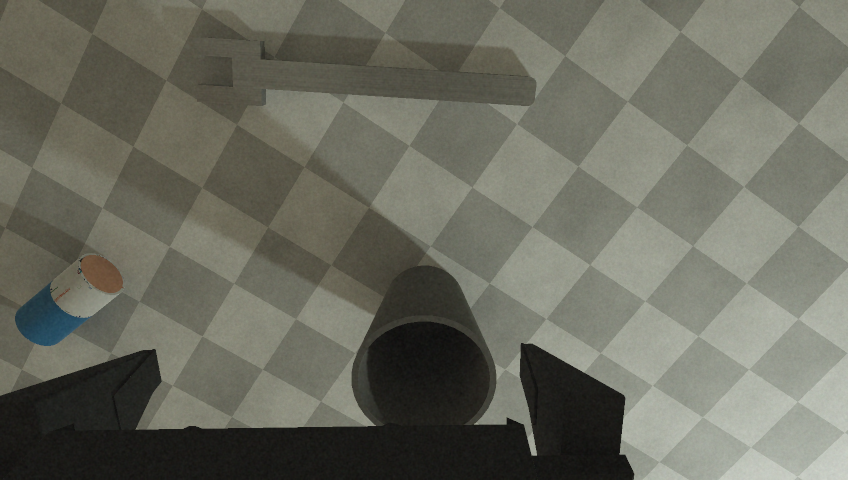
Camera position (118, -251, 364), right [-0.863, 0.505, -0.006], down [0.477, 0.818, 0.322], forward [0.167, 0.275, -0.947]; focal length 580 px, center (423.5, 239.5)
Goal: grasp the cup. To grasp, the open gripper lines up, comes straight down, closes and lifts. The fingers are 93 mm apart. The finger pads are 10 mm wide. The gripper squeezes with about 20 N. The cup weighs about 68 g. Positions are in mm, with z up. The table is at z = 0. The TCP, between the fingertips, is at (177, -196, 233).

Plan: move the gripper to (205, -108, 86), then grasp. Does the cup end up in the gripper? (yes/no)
yes
